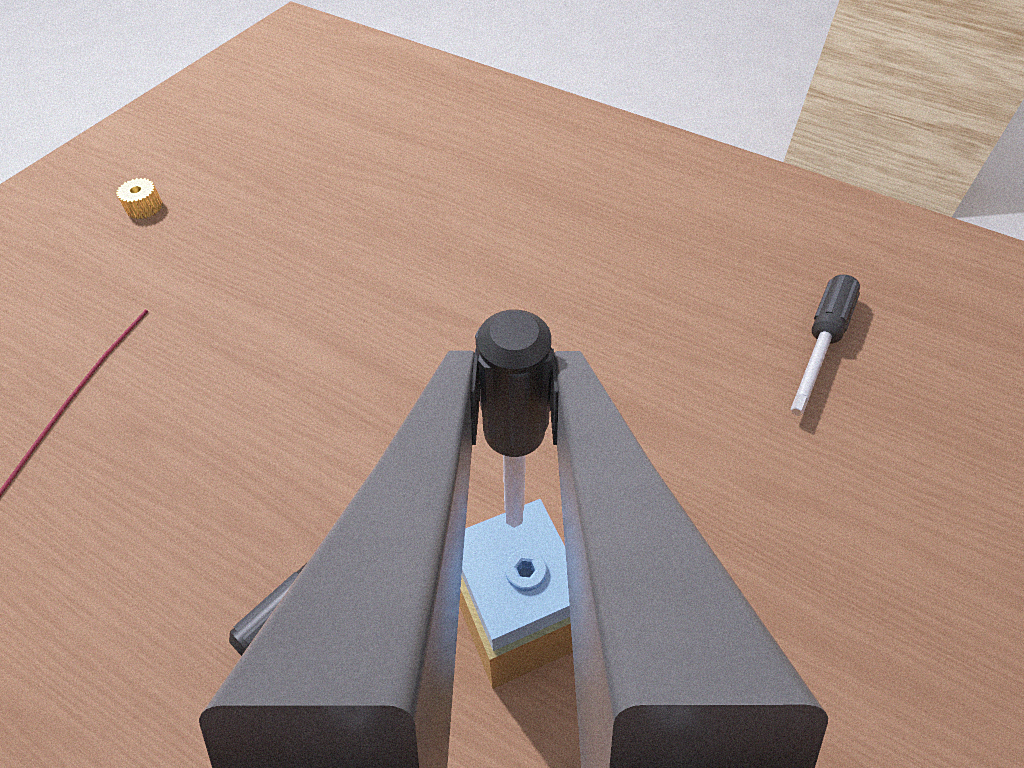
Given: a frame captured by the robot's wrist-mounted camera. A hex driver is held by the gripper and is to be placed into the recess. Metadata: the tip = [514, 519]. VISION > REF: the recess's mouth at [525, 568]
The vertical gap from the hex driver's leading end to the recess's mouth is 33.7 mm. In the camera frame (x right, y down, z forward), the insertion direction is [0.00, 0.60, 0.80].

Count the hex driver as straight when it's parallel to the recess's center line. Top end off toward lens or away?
toward

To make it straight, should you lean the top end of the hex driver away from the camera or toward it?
away

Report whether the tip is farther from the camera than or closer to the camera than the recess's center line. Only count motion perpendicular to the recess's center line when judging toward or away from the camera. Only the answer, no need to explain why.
Farther

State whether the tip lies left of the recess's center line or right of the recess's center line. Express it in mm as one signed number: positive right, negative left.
-4.4

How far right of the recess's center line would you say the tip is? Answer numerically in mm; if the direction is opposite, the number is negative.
-4.4

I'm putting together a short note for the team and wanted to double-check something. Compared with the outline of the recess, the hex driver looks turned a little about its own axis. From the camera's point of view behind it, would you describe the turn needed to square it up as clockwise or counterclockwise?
Counterclockwise

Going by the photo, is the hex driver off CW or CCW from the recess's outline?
It's off 24° CW.
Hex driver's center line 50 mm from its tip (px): [514, 450]
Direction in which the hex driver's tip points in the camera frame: [0.00, 0.55, 0.83]
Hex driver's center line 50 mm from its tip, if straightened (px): [513, 442]
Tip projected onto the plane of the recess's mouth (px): [514, 558]
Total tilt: 3°
